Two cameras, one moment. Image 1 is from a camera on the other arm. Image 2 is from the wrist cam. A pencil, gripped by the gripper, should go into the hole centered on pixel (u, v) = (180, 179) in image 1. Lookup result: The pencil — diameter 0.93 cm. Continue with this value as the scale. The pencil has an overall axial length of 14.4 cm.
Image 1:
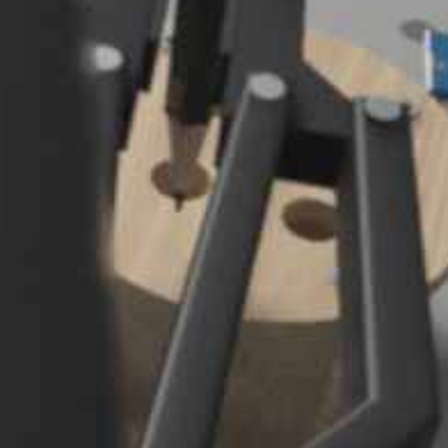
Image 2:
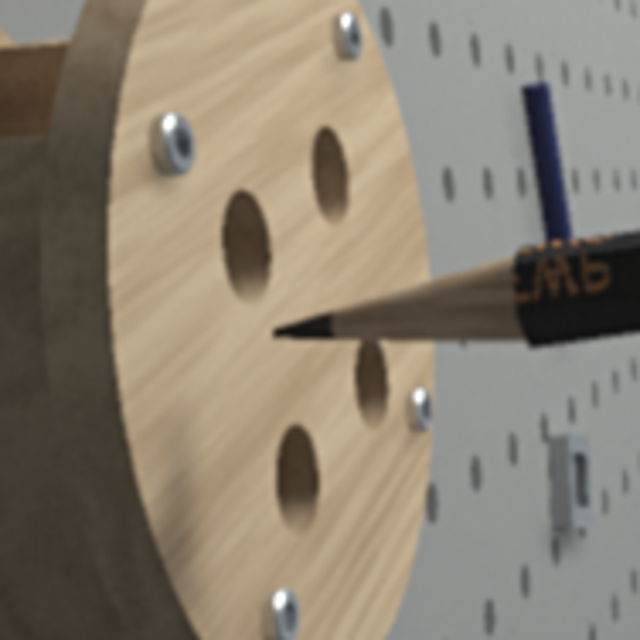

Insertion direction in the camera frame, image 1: [-0.01, 0.77, 0.64]
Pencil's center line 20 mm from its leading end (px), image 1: (189, 119)
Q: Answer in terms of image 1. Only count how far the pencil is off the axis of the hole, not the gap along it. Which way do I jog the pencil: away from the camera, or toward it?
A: away
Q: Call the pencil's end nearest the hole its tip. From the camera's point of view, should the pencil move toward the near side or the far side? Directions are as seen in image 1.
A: Toward the far side.
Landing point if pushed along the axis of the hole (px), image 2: (189, 341)
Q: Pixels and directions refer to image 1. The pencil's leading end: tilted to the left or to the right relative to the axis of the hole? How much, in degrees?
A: 1° right
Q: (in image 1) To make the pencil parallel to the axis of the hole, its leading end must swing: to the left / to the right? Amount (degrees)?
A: 1° left
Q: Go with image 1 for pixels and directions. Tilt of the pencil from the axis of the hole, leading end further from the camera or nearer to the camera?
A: Nearer
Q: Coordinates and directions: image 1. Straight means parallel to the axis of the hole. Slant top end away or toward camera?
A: toward
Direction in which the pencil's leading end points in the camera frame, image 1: [0.00, 0.81, 0.59]
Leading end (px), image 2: (273, 333)
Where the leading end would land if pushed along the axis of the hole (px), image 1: (173, 240)
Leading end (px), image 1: (177, 210)
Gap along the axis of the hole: 7 mm
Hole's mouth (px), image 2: (247, 247)
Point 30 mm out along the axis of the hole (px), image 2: (561, 219)
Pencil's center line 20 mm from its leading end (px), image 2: (504, 300)
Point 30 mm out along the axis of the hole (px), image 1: (200, 52)
